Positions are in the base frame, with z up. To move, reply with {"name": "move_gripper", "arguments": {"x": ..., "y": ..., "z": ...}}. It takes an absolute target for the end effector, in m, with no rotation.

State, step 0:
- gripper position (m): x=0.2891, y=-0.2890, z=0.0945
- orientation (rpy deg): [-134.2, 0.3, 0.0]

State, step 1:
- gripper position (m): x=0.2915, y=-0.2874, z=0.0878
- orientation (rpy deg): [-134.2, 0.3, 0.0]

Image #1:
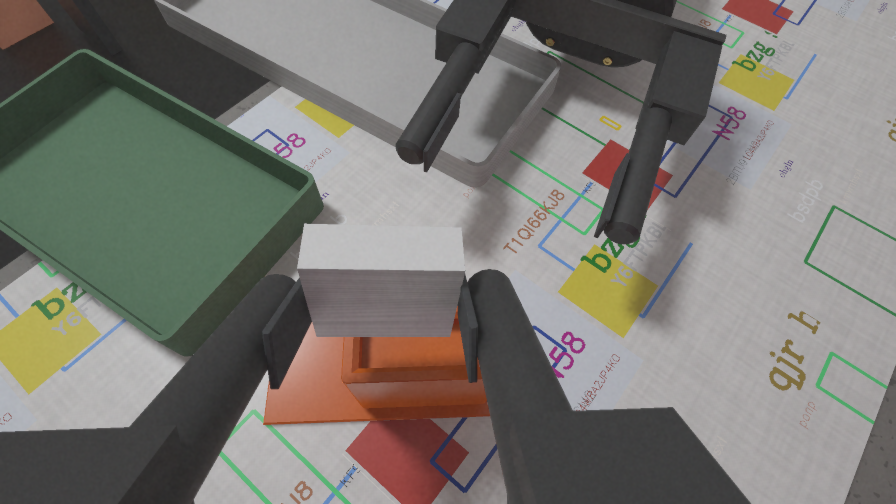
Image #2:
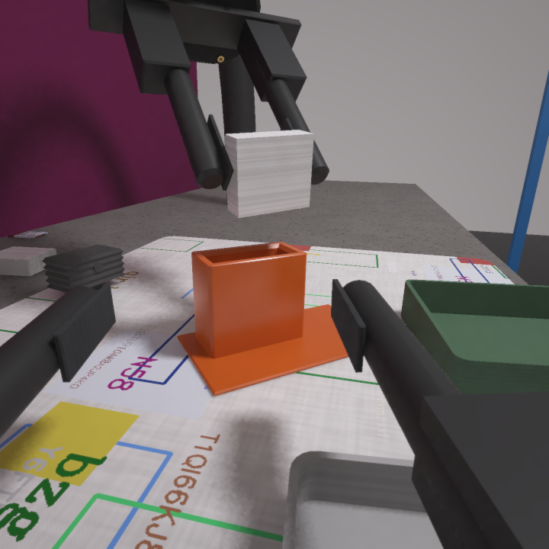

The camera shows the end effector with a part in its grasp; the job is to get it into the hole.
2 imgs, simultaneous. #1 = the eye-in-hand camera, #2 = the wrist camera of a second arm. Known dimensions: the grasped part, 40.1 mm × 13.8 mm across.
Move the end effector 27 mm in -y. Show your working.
Now at x=0.2915, y=-0.2874, z=0.0878
Move by x=0.0000, y=-0.0270, z=0.0000
x: 0.2915 + 0.0000 = 0.2915
y: -0.2874 - 0.0270 = -0.3144
z: 0.0878 + 0.0000 = 0.0878
Final answer: {"name": "move_gripper", "arguments": {"x": 0.2915, "y": -0.3144, "z": 0.0878}}

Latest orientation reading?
[-134.2, 0.3, 0.0]
